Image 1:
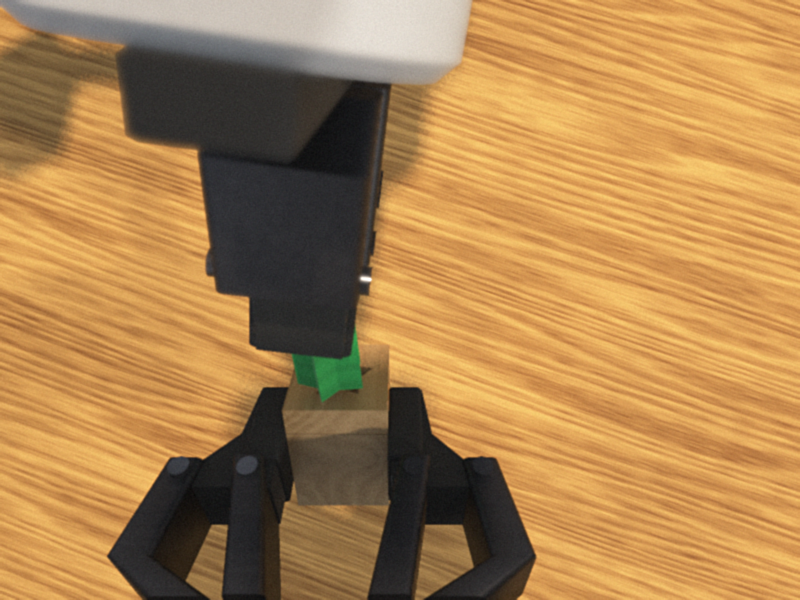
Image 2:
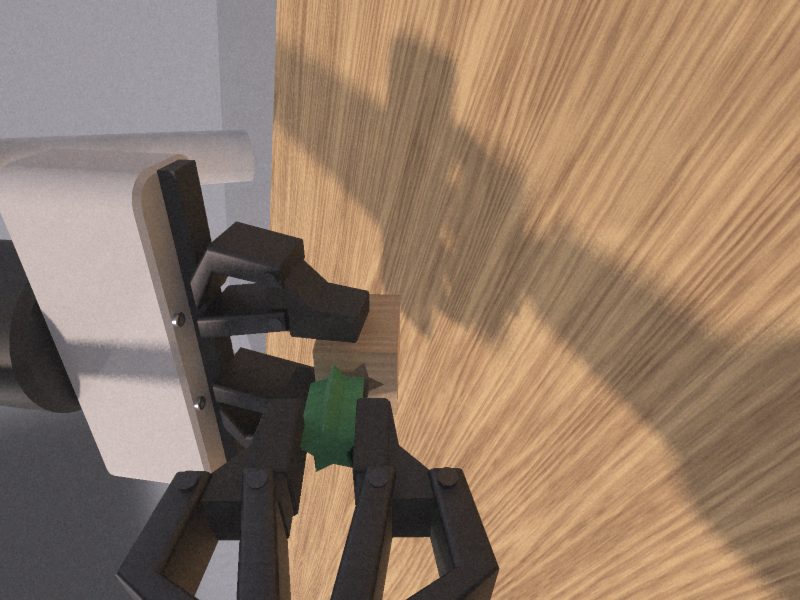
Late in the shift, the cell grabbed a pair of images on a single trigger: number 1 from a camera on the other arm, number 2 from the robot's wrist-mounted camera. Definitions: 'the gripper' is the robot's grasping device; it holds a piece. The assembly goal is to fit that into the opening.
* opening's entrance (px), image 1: (340, 374)
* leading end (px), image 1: (333, 380)
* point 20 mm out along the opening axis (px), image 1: (334, 308)
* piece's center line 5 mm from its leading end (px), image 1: (330, 364)
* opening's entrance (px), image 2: (356, 383)
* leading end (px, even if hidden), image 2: (339, 386)
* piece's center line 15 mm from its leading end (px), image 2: (334, 418)
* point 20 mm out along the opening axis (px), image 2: (349, 431)
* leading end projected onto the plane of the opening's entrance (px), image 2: (340, 381)
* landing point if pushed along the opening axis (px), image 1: (334, 388)
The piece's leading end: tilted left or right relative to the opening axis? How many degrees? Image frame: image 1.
right, 4°
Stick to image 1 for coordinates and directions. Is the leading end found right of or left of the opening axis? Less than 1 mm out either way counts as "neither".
left
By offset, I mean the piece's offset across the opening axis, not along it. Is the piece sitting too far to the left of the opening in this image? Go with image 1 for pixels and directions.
Yes
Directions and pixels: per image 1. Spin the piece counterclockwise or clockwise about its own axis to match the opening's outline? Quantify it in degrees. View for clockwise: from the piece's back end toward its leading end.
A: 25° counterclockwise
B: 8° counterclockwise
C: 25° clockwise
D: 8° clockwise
C
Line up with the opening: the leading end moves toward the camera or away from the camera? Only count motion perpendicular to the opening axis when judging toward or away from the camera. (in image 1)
away
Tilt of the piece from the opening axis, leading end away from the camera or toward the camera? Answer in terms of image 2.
away
